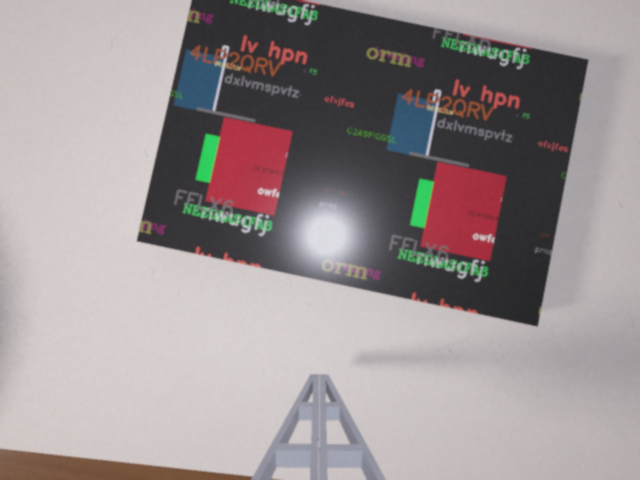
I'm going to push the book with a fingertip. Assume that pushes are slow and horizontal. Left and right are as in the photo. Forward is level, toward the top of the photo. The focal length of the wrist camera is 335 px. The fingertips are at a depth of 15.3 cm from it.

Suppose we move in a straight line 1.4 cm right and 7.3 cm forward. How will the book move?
It slides along with almost no turn.

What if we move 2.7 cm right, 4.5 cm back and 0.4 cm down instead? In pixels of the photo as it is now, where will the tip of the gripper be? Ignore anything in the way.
(378, 474)

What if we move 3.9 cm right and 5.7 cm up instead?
(455, 456)
